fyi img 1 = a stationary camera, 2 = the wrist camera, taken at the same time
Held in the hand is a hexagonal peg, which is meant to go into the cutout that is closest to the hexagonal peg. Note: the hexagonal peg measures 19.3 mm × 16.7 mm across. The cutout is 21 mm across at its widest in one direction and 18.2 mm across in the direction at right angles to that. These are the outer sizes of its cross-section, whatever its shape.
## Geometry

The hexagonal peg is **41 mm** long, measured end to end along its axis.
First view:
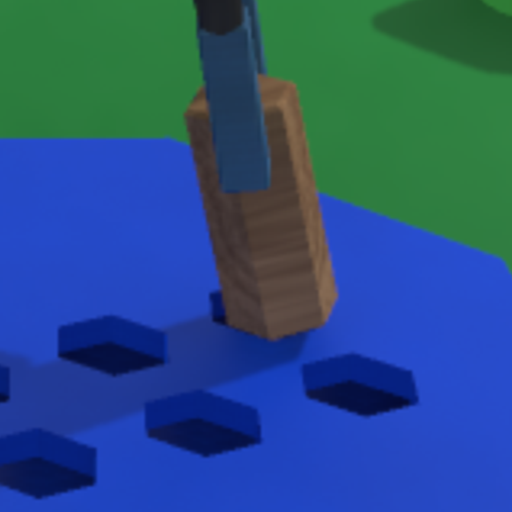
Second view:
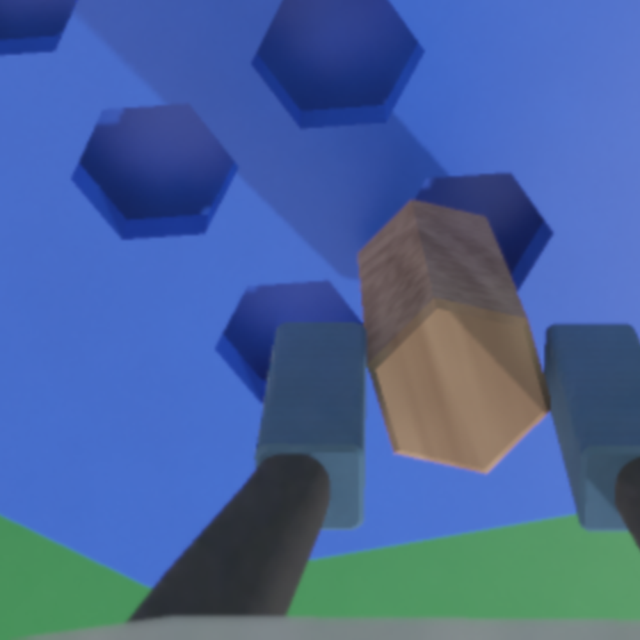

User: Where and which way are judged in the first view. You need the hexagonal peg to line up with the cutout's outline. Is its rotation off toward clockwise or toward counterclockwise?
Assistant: It's off toward clockwise.
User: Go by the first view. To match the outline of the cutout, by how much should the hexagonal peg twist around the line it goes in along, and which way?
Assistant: Anticlockwise, 18°.
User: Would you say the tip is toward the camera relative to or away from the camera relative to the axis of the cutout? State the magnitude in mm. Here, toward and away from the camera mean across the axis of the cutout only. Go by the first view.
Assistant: 5.0 mm toward
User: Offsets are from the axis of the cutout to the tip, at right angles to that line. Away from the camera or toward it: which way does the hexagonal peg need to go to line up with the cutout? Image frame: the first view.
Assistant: away
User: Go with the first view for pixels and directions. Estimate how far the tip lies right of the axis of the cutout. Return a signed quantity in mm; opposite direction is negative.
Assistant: 3.3
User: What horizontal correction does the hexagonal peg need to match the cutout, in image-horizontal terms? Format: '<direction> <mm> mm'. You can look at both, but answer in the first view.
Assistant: left 3.3 mm
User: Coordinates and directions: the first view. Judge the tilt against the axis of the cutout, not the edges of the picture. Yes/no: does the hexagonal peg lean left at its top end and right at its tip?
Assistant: yes
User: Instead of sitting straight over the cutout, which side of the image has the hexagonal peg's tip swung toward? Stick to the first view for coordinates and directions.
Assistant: Right
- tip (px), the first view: x=283, y=314
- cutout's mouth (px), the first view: x=264, y=309
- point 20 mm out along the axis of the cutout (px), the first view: x=272, y=205
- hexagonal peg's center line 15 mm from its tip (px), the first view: x=267, y=236
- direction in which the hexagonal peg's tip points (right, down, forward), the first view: [0.24, 0.93, 0.29]
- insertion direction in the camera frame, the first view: [0.00, 0.94, 0.34]
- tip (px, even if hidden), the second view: x=431, y=269
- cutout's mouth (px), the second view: x=471, y=238
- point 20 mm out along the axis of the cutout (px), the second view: x=488, y=325
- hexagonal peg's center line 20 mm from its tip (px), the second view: x=444, y=320
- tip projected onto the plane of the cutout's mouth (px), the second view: x=430, y=260
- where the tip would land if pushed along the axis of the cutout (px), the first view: x=283, y=326
